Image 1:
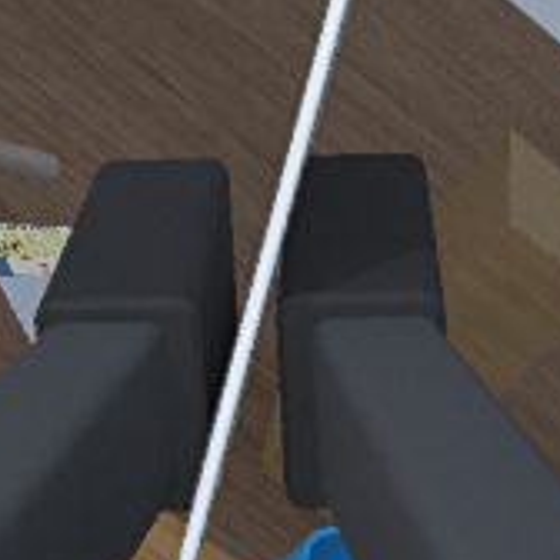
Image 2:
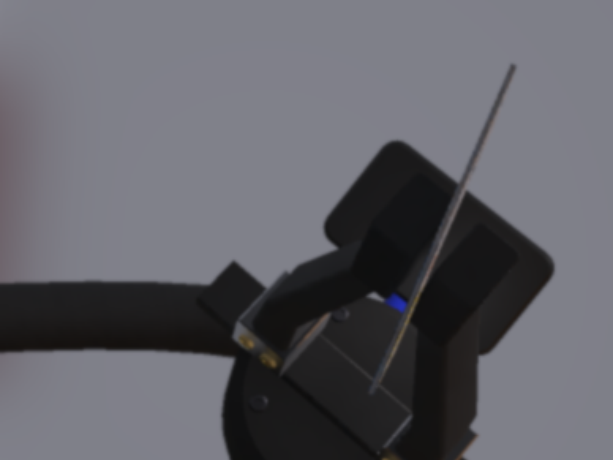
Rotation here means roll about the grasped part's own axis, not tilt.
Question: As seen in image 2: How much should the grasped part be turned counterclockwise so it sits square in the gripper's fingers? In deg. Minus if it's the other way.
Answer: -16.5
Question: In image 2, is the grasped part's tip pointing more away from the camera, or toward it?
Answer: toward
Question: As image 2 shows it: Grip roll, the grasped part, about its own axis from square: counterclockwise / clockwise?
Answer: counterclockwise
